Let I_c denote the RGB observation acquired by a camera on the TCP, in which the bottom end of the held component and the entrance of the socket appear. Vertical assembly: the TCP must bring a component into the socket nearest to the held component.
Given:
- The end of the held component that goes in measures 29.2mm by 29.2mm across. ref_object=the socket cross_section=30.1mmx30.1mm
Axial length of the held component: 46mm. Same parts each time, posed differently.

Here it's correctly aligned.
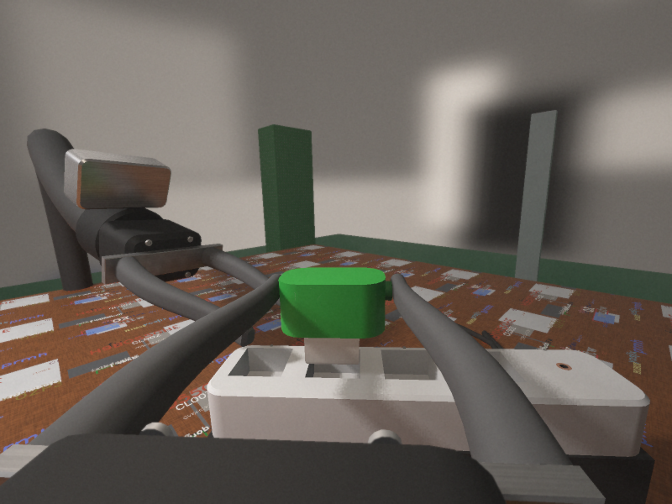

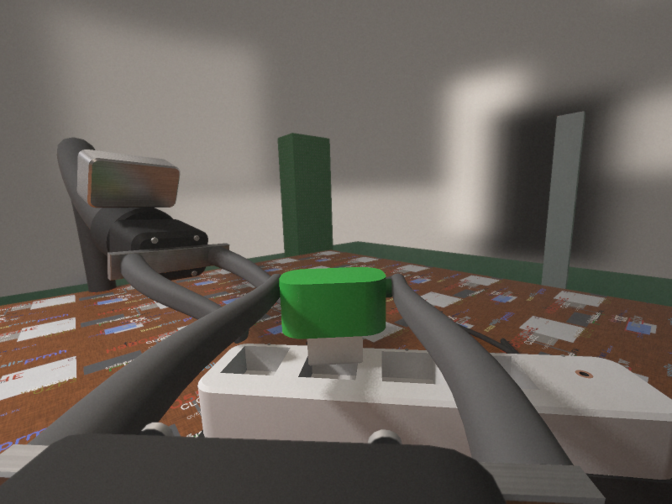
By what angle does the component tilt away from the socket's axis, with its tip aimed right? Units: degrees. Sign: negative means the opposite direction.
0
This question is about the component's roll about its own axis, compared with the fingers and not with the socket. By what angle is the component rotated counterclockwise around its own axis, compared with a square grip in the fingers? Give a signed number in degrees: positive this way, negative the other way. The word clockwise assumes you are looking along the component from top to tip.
6
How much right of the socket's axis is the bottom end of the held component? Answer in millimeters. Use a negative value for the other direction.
2
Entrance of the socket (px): (331, 362)
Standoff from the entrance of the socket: 3 mm

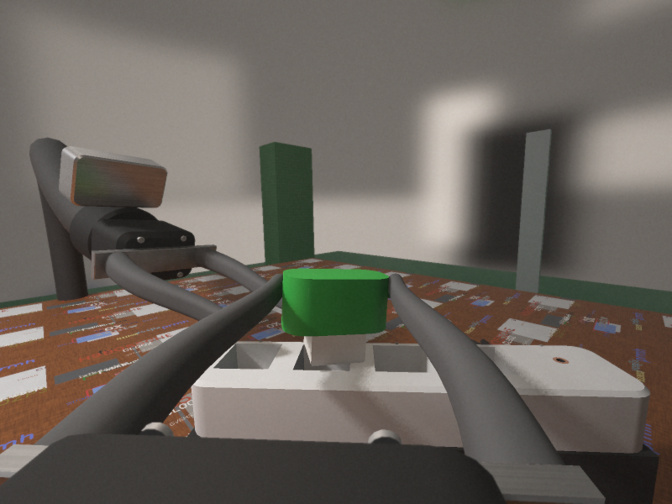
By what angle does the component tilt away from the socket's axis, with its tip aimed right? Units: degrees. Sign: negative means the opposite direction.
-4
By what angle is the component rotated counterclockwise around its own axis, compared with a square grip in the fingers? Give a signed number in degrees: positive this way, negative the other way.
18
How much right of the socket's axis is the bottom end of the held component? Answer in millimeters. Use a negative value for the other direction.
5
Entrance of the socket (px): (324, 356)
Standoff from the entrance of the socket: 2 mm

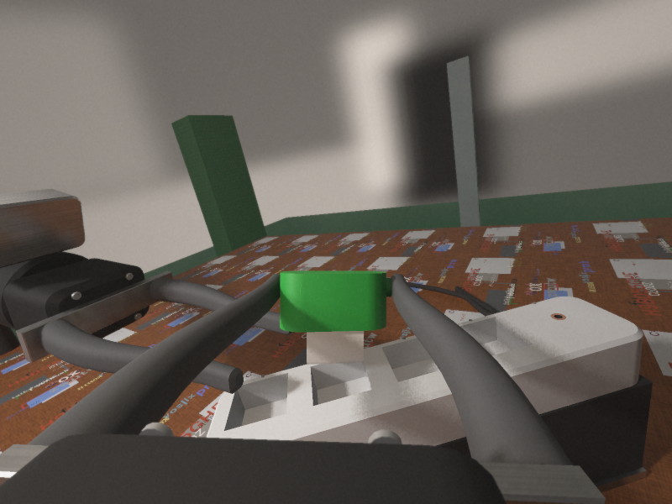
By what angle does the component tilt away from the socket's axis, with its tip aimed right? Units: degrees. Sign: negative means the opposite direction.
-14
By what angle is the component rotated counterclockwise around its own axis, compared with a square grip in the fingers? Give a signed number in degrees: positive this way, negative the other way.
10
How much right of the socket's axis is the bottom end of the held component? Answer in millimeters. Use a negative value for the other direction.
0
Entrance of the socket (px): (338, 377)
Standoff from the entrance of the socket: 9 mm
